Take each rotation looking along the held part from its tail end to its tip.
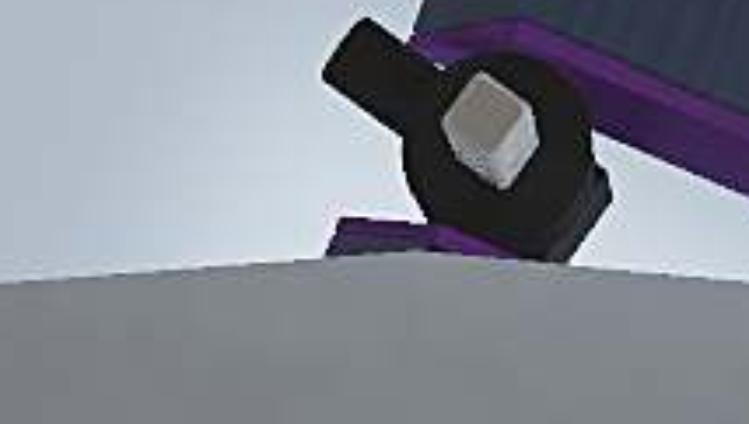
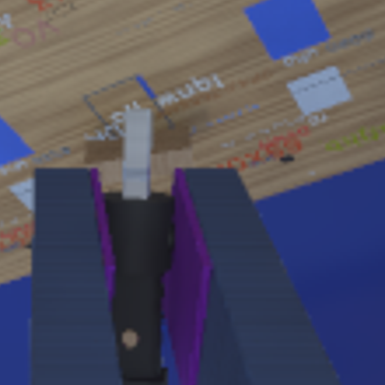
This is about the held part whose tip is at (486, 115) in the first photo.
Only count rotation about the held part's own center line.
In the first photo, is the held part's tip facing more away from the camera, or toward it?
toward
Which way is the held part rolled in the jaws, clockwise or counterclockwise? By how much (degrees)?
15 degrees counterclockwise
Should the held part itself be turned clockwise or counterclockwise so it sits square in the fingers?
clockwise
